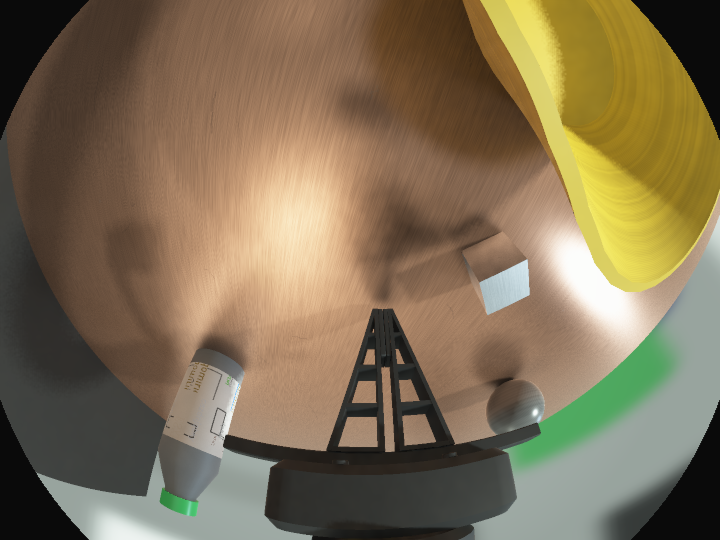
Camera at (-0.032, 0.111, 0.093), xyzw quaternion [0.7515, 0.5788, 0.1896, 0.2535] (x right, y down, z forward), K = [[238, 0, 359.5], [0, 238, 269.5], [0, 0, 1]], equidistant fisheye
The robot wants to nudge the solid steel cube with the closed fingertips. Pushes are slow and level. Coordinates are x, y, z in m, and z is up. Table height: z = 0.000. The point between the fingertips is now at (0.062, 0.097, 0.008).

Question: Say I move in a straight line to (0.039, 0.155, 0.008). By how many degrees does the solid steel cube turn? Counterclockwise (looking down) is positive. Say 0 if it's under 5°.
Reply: -34
